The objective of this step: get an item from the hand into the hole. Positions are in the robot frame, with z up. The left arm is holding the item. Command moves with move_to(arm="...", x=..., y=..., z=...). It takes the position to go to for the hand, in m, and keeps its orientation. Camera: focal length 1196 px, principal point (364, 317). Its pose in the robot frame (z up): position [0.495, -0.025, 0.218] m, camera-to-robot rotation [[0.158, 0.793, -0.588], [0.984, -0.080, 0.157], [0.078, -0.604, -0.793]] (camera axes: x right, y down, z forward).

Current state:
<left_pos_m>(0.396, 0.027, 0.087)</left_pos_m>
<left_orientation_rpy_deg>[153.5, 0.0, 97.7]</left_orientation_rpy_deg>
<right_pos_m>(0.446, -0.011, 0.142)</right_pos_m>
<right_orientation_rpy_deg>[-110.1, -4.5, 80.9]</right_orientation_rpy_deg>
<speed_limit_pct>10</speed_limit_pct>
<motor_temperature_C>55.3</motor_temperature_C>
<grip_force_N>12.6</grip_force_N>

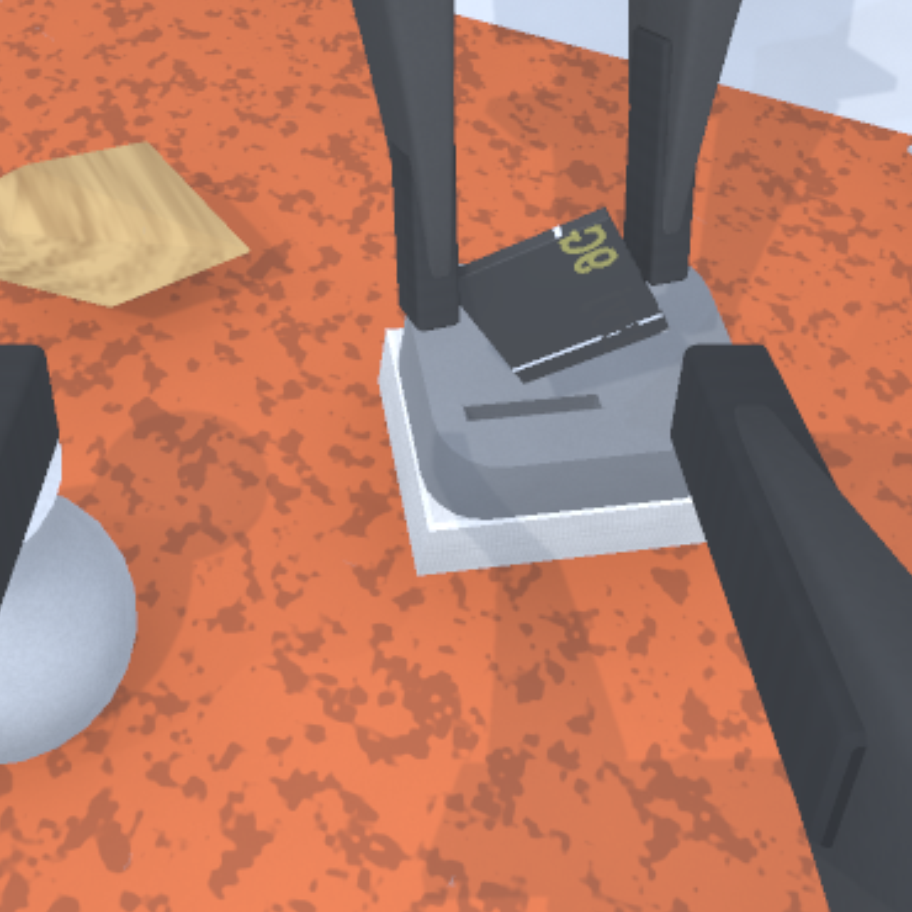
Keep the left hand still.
move_to(arm="left", x=0.396, y=0.027, z=0.087)
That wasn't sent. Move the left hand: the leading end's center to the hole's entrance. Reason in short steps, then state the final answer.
Now at (0.396, 0.027, 0.087)
Move by (-0.009, -0.002, -0.029)
x: 0.396 - 0.009 = 0.387
y: 0.027 - 0.002 = 0.025
z: 0.087 - 0.029 = 0.058
=> move_to(arm="left", x=0.387, y=0.025, z=0.058)
